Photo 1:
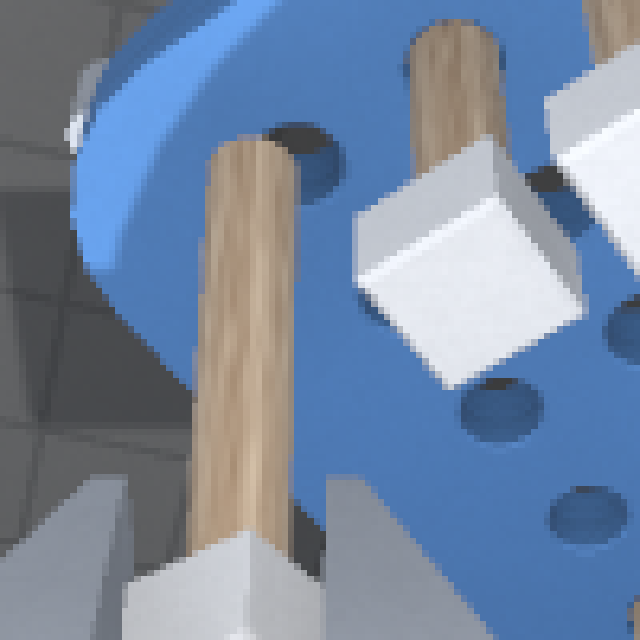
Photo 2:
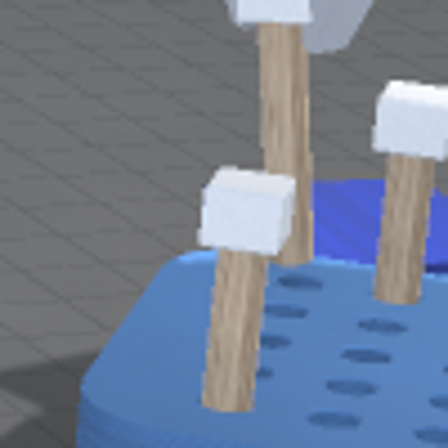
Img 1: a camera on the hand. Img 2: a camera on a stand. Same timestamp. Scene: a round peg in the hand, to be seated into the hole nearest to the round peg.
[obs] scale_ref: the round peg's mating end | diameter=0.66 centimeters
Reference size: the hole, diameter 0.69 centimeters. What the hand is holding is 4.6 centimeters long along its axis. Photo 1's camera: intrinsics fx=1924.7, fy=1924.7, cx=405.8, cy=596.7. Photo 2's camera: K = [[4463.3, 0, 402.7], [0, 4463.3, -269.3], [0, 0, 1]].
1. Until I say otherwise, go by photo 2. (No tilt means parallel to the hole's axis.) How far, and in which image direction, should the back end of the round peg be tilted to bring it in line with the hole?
8° to the right

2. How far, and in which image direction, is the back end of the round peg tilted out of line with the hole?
8° to the left

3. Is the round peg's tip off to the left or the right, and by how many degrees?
The right, 8°

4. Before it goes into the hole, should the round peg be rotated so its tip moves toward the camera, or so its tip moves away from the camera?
It should be rotated so its tip moves toward the camera.

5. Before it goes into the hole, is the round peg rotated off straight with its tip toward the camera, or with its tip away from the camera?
It's rotated with its tip away from the camera.

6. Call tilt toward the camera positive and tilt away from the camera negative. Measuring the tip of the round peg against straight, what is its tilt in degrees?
-9°

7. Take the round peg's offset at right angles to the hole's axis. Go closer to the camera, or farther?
Closer.

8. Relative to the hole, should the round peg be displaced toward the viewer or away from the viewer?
Toward the viewer

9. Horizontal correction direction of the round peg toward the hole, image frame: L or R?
R
